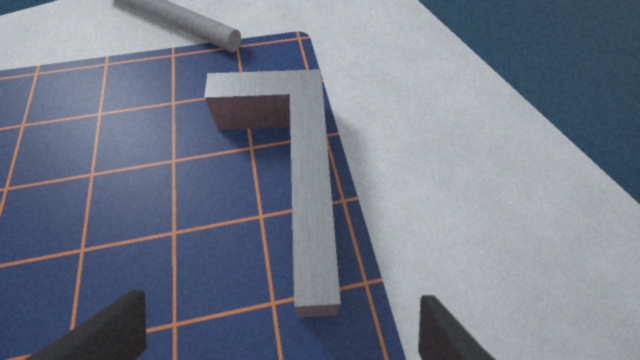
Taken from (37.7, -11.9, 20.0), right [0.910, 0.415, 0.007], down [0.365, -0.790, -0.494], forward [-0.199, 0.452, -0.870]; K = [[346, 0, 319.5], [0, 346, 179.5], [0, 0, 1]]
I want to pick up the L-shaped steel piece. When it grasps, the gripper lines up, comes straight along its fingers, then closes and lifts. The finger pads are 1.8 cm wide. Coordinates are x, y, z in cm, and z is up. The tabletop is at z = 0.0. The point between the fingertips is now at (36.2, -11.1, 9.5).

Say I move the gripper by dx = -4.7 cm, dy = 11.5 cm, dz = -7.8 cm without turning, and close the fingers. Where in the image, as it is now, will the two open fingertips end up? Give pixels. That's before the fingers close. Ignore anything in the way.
(251, 135) and (368, 137)

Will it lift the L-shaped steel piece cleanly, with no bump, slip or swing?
Yes.

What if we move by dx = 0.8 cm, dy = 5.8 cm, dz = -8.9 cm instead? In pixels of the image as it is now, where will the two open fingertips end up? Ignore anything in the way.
(288, 250) and (422, 252)

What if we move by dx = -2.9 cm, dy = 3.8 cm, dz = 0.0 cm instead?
(149, 177) and (370, 181)

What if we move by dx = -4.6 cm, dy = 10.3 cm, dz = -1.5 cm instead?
(218, 73) and (379, 75)

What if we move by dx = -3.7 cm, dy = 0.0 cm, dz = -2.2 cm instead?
(88, 283) and (303, 286)
